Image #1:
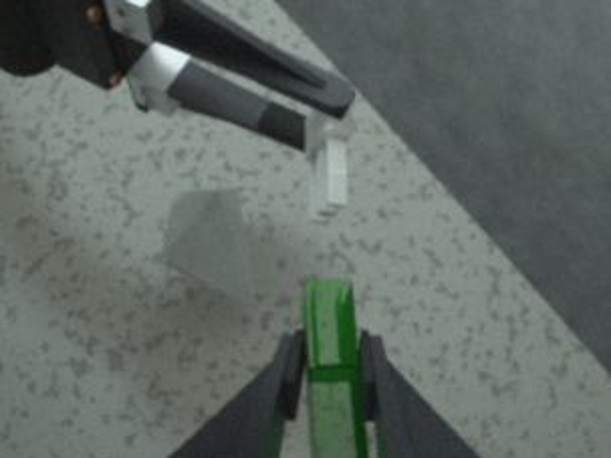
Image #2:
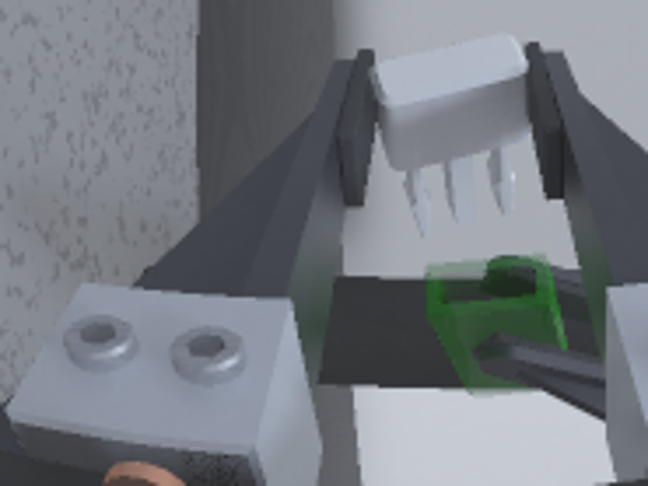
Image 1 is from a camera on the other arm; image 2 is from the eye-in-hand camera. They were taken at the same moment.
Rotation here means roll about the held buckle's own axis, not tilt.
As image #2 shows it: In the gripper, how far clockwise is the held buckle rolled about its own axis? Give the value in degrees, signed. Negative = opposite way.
-15
